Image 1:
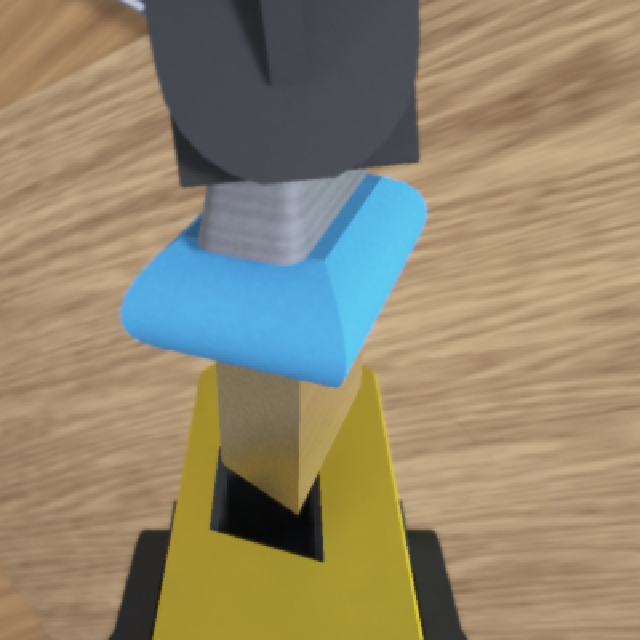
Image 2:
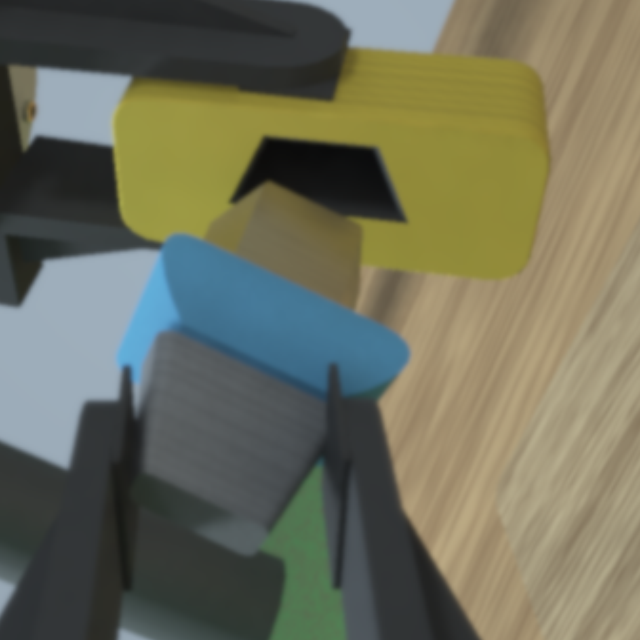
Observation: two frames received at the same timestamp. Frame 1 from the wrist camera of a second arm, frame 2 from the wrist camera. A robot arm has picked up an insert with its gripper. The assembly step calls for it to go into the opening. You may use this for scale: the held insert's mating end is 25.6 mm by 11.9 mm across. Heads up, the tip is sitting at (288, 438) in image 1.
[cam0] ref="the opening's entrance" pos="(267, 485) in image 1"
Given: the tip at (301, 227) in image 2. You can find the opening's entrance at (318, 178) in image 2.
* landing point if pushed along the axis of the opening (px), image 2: (308, 191)
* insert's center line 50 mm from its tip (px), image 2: (200, 503)
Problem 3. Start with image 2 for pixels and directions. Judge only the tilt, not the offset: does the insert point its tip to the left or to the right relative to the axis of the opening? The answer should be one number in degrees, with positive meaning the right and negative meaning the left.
5
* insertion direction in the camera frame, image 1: [0.00, 0.87, 0.49]
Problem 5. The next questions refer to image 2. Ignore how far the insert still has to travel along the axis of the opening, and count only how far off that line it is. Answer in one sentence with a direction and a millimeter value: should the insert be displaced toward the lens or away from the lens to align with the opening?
It should be displaced 3.1 mm toward the lens.
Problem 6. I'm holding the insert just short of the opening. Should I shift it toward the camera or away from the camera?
I should shift it toward the camera.
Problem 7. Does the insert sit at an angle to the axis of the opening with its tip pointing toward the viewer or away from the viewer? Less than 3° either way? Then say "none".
none
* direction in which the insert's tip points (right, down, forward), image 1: [0.00, 0.82, 0.57]
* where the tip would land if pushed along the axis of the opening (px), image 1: (288, 492)
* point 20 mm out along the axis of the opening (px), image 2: (301, 263)
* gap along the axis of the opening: 9.0 mm
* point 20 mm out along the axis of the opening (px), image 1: (265, 359)
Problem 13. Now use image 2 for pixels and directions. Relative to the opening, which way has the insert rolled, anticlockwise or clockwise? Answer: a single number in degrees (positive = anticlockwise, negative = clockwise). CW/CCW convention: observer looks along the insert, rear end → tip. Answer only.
-20
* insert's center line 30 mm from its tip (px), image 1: (289, 232)
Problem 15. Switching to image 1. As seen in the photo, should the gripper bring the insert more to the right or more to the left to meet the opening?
It should bring it more to the left.
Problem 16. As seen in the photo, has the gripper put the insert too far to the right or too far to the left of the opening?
It has put it too far to the right.
